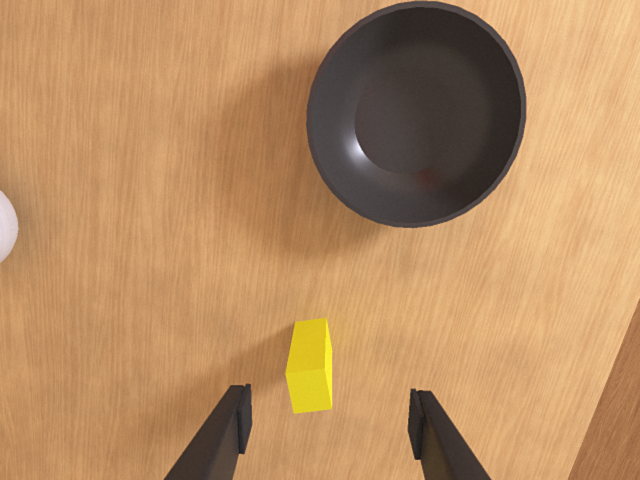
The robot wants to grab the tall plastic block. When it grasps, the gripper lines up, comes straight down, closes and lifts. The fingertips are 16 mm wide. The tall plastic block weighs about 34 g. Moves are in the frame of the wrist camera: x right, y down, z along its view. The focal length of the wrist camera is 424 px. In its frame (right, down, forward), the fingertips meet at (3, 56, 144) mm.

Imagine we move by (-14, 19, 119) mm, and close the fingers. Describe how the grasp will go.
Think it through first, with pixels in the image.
Open fingertips: (259, 360) and (345, 363)
Their height above the table: 41 mm
Way in: clear.
The fingers overlap it by 24 mm from their tips.
Width at the pads: 24 mm
Once gripped, the pads press on it head-on.
Weight: about 34 g
Center of mass: (311, 360), 5 mm horizontally from the middle of where it's gripped
The pads can hold that.
Answer: It's held firmly, and lifts cleanly.

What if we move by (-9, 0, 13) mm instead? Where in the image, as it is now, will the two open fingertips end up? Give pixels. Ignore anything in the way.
(232, 391) and (376, 395)

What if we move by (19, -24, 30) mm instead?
(310, 318) and (440, 321)

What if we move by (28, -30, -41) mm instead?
(339, 345) and (560, 351)

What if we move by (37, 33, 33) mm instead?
(353, 452) and (481, 456)

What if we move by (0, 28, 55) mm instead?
(270, 418) and (384, 421)

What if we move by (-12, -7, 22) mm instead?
(228, 364) and (364, 368)

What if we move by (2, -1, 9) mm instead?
(262, 391) and (410, 395)

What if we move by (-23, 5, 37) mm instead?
(213, 382) and (337, 385)
